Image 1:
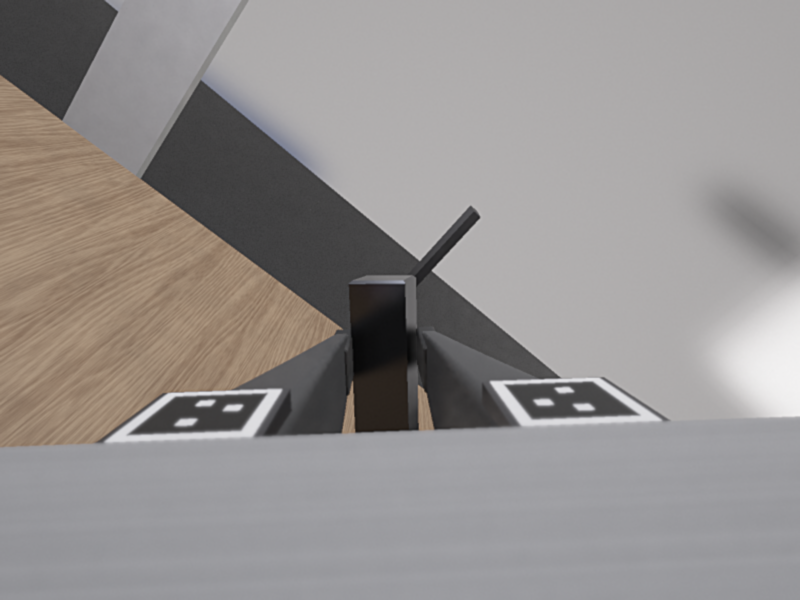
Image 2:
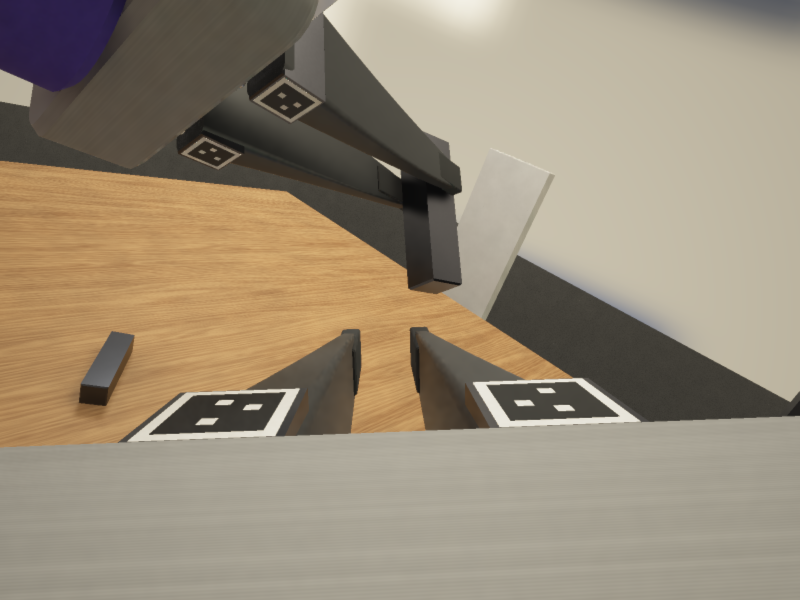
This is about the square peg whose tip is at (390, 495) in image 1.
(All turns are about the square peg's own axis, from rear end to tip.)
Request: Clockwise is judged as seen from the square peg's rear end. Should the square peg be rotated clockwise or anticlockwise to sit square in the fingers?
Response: Anticlockwise
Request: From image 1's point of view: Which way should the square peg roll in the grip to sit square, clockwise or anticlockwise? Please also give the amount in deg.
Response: 14 degrees anticlockwise
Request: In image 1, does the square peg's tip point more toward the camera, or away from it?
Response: Away
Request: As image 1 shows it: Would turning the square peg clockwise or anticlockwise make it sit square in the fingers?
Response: Anticlockwise
